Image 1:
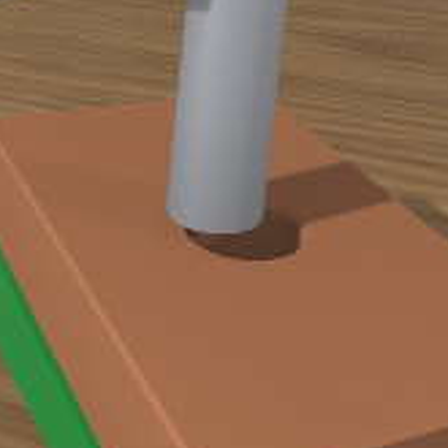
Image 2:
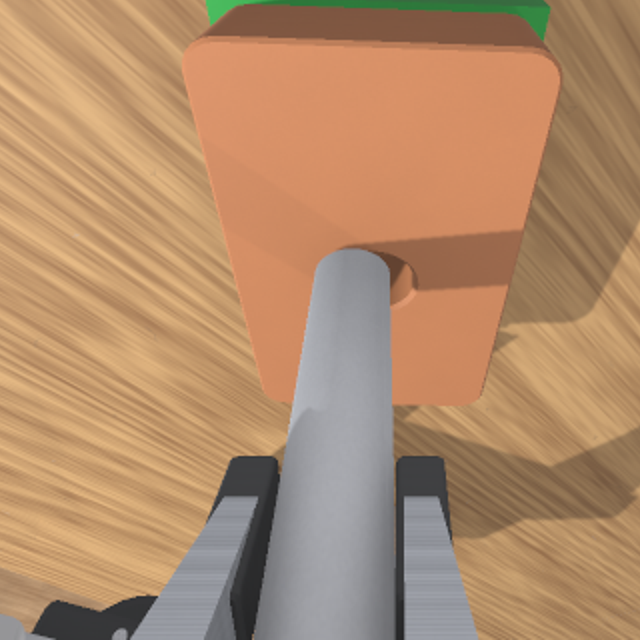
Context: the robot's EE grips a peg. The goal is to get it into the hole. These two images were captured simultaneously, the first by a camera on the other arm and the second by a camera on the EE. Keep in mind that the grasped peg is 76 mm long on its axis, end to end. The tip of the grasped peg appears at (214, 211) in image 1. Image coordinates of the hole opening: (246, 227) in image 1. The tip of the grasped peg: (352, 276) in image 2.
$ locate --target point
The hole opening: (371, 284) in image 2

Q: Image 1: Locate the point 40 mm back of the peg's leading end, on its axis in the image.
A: (235, 17)

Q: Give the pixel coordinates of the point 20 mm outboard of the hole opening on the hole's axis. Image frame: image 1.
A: (255, 133)

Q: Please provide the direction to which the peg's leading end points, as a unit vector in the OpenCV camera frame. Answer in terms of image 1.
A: [-0.11, 0.98, 0.19]

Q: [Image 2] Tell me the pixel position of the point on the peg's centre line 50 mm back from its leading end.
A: (335, 509)

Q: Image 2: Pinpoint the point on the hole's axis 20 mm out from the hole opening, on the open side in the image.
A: (367, 353)

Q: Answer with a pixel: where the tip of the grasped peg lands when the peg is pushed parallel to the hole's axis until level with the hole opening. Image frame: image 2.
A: (353, 271)

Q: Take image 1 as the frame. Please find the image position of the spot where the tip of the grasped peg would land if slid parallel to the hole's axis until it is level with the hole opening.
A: (213, 219)

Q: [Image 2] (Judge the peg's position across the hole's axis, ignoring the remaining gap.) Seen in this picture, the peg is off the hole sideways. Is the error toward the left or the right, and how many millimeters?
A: Toward the left, 5 mm

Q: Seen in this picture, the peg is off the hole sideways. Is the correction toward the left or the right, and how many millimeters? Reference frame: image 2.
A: Toward the right, 5 mm

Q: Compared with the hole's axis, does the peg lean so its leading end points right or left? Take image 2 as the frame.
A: Left

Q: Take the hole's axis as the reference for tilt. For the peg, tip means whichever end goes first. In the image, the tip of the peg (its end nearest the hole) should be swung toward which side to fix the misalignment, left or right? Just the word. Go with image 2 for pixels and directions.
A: right

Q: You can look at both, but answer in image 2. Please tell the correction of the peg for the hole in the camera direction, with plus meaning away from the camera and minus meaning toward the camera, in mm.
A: +5 mm

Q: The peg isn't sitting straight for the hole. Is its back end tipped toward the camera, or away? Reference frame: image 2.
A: Toward
